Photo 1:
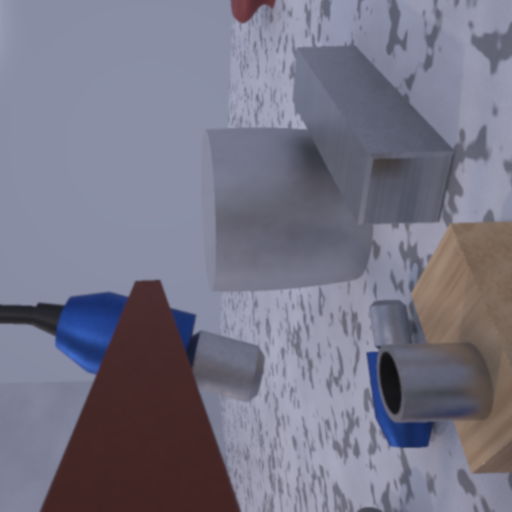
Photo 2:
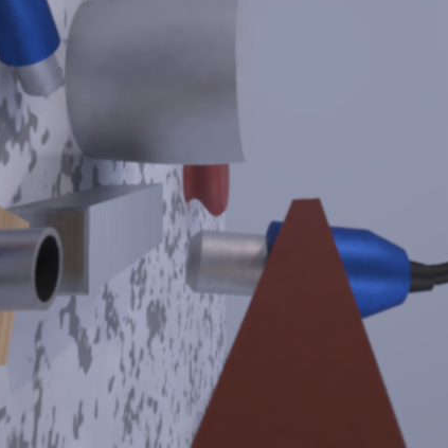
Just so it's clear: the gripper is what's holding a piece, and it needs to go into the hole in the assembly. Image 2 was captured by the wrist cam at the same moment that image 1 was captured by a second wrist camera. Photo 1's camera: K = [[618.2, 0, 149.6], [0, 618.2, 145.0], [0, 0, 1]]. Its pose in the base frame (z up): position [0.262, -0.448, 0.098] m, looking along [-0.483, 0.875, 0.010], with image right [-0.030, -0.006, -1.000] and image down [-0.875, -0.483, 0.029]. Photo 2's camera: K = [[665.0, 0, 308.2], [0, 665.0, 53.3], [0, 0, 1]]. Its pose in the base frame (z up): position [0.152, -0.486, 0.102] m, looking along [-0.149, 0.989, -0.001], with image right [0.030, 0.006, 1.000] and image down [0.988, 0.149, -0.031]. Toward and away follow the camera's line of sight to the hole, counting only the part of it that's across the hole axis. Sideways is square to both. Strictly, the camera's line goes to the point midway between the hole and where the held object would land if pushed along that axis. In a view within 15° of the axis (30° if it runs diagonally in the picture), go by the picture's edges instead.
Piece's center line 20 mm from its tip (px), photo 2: (302, 268)
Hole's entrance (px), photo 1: (390, 382)
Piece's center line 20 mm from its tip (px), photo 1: (156, 347)
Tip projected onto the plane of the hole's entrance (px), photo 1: (385, 372)
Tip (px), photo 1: (260, 375)
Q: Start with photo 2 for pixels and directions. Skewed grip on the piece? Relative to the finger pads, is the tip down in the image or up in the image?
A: Up
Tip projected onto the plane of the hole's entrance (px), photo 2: (53, 263)
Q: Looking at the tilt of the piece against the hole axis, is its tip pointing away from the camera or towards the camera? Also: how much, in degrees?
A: 15 degrees towards
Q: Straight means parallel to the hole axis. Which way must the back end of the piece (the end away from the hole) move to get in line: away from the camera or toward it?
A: Toward it
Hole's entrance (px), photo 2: (47, 268)
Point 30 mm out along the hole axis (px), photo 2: (228, 262)
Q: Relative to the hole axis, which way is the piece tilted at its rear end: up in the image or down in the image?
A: Down
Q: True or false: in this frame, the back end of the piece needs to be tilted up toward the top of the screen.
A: True
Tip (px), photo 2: (188, 259)
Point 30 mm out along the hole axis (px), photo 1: (224, 386)
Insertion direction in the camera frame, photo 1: [1.00, -0.03, -0.01]
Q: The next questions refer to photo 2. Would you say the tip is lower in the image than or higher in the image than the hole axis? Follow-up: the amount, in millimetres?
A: 0.7 mm higher
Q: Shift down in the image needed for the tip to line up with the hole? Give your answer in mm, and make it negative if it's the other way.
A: 0.7
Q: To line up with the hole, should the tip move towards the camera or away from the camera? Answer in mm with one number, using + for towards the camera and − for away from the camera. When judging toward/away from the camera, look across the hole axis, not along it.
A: 2.4
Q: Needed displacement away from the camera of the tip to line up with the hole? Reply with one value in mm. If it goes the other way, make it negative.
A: -2.4
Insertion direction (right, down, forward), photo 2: [-1.00, 0.03, 0.00]
